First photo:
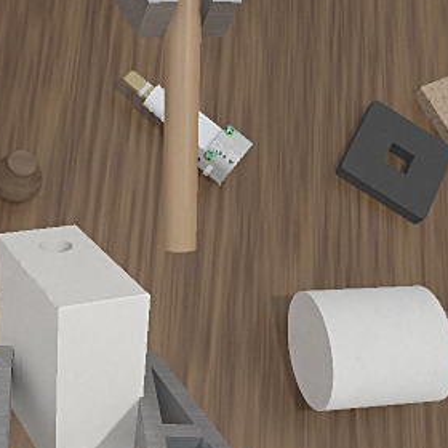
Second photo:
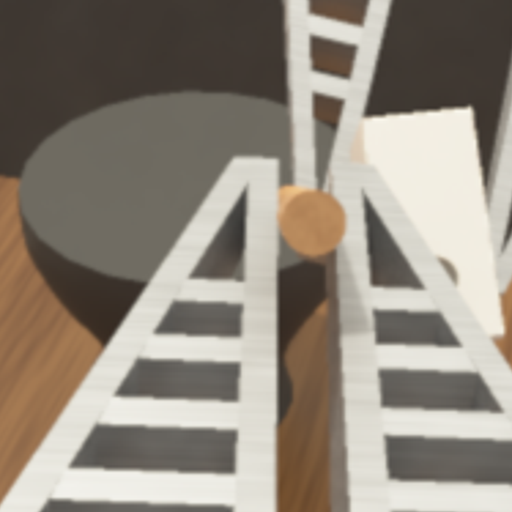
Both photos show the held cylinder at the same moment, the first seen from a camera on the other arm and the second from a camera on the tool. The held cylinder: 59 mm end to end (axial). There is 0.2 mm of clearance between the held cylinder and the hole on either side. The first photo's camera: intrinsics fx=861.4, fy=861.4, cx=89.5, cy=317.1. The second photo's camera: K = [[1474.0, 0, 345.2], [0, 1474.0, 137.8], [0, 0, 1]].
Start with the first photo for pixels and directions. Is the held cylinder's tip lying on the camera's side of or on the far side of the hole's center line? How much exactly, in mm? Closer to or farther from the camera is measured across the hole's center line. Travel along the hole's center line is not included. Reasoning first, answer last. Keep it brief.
Tip at [179, 248], hole at [55, 245]
Gap along the axis ≈ 1.4 mm
Pushed straight in, it lands at [178, 257]
Its miss has a component of 5.7 px towards the camera
Scale that way ≈ 2.58 px/mm
Offset = 5.7 / 2.58 = 2.2 mm
So: 2.2 mm to the camera's side

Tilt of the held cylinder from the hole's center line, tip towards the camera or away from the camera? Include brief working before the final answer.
If it were straight, the held cylinder would be seen about 68° from end-on
It's seen about 79° from end-on
Its tail end leans 79 - 68 = 11° away from the camera, so its tip points towards the camera
So: Towards

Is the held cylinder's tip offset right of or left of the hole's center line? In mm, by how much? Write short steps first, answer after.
Tip at [179, 248], hole at [55, 245]
Gap along the axis ≈ 1.4 mm
Pushed straight in, it lands at [178, 257]
Its miss has a component of 123.3 px right
Scale that way ≈ 6.62 px/mm
Offset = 123.3 / 6.62 = 18.6 mm
So: 18.6 mm right

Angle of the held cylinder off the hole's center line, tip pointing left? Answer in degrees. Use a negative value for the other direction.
-3
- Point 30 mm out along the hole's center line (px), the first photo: [59, 42]
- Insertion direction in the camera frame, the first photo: [-0.03, 0.89, 0.46]
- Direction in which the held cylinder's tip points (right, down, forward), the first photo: [0.01, 0.96, 0.27]
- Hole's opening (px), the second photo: [436, 278]
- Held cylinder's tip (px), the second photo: [291, 207]
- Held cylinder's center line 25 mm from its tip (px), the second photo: [298, 212]
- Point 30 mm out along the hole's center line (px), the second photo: [479, 233]
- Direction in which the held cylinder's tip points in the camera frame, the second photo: [-0.07, 0.03, 1.00]
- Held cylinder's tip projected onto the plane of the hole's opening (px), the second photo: [290, 209]

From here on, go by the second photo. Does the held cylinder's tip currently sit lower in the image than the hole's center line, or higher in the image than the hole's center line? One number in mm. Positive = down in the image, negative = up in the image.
-7.9

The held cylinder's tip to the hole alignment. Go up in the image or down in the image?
Down
